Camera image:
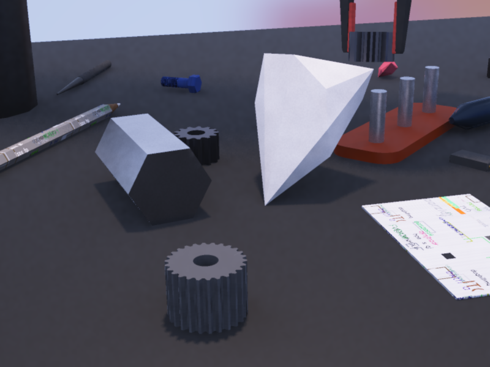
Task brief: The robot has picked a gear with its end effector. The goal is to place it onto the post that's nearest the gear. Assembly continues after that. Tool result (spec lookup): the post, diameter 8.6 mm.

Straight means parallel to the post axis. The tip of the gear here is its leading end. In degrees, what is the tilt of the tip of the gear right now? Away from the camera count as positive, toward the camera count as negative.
-9°

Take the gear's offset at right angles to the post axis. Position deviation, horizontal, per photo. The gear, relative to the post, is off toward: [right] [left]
Left

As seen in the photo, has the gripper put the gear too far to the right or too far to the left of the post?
It has put it too far to the left.
